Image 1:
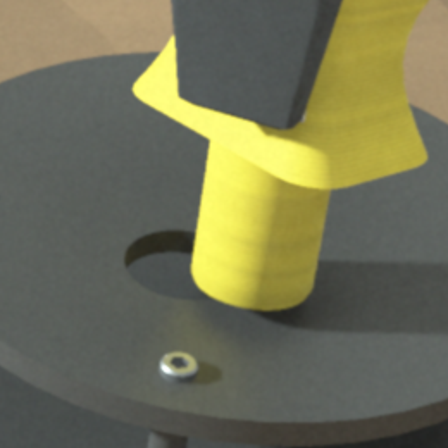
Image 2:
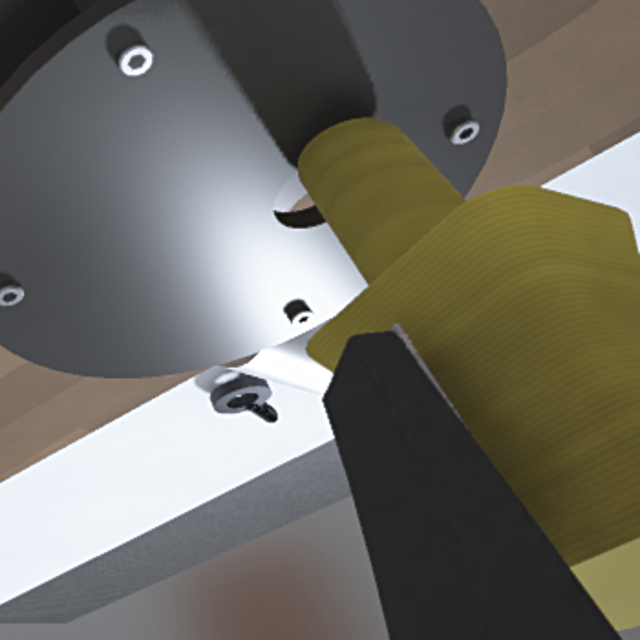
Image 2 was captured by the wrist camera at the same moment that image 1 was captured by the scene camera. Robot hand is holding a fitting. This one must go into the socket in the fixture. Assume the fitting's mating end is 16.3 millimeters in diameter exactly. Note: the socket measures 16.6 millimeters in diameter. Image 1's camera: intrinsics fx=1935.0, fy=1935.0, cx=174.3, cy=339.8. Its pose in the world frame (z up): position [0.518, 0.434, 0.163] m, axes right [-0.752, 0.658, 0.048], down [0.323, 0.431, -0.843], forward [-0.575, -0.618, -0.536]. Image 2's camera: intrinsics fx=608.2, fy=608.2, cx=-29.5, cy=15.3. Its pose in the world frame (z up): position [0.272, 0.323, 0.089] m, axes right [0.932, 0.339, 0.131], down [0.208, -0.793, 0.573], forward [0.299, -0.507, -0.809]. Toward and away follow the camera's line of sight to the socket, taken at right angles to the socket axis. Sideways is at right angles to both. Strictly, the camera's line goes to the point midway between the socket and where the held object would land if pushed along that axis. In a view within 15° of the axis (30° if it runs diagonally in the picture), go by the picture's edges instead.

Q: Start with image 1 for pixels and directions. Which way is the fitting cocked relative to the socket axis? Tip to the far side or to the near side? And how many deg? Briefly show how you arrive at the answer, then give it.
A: If it were straight, the fitting would be seen about 56° from end-on
It's seen about 63° from end-on
Its rear end leans 63 - 56 = 7° to the far side, so its tip points to the near side
Answer: 7 degrees to the near side

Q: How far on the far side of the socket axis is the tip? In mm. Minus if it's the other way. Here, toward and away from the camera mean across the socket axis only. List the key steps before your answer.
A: Image 1: tip at (251, 281), socket at (184, 264)
Image 2: tip at (348, 155), socket at (320, 193)
Let g be the gap along the axis, d the offset away from image 1's camera, and s the offset to the right in image 1
s ≈ 9.2 mm
In image 1 it looks -1.0 mm out along the axis: 0.83 g + 0.56 d - 0.01 s = -1.0
In image 2 it looks 7.0 mm across the axis (right is positive): -0.95 d + 0.32 s = 7.0
Solving: g = 1.8 mm, d = -4.3 mm
Answer: -4.3

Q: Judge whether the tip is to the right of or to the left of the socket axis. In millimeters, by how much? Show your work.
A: Tip at (251, 281), socket at (184, 264)
Gap along the axis ≈ 1.8 mm
Pushed straight in, it lands at (249, 292)
Its miss has a component of 68.3 px right
Scale that way ≈ 7.41 px/mm
Offset = 68.3 / 7.41 = 9.2 mm
Answer: 9.2 mm right
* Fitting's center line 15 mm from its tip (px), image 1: (268, 179)
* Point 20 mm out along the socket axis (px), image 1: (202, 138)
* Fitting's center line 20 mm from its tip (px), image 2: (437, 269)
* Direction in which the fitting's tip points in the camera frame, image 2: [-0.05, -0.54, 0.84]
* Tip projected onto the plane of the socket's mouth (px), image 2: (340, 147)

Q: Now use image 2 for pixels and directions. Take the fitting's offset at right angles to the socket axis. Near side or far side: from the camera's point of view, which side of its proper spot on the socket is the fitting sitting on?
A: Near side

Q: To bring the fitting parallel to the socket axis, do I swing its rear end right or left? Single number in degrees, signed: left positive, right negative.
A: -7

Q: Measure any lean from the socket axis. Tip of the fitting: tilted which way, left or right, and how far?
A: 7° to the right
